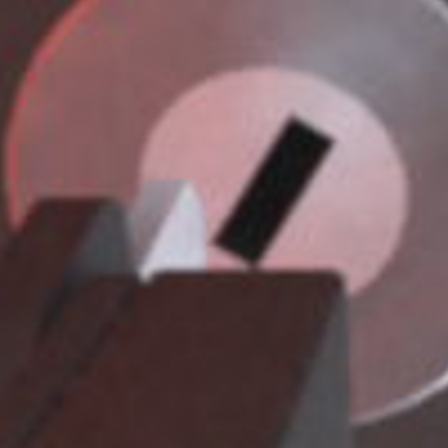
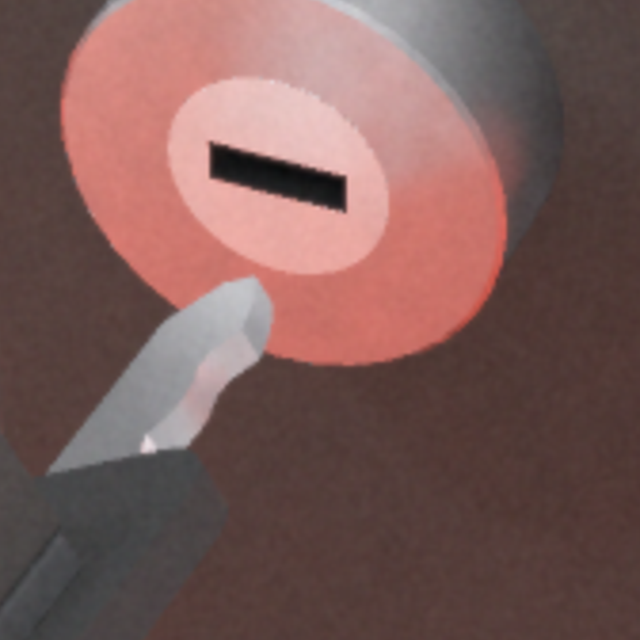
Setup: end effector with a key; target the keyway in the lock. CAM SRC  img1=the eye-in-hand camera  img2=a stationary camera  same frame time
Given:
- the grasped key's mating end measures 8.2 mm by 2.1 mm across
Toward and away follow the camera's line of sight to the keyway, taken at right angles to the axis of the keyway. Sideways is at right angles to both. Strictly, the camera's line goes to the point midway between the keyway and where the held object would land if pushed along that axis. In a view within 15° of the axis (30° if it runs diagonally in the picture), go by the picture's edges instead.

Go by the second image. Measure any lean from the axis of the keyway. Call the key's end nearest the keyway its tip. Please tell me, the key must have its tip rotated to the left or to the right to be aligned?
To the left.
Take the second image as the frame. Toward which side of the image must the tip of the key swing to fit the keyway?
Left
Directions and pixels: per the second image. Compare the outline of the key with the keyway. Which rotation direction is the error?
Counterclockwise
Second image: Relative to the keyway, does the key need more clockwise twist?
Yes.
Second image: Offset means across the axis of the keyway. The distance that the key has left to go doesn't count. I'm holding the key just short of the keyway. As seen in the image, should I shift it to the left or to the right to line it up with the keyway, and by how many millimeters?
To the left, 2.4 mm
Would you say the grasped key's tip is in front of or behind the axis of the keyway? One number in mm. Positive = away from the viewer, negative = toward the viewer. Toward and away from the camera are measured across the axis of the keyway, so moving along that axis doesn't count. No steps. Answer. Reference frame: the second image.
2.3
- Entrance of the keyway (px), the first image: (273, 192)
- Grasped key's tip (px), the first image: (182, 234)
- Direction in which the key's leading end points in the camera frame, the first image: [-0.03, -0.28, 0.96]
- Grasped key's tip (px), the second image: (248, 294)
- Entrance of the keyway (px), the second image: (278, 176)
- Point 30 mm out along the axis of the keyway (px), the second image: (69, 487)
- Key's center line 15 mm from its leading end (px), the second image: (132, 445)
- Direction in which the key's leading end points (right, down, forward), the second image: [0.43, -0.56, 0.71]
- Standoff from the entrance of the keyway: 7.3 mm
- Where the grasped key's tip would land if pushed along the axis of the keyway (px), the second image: (295, 222)
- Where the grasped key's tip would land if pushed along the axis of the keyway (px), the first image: (211, 179)
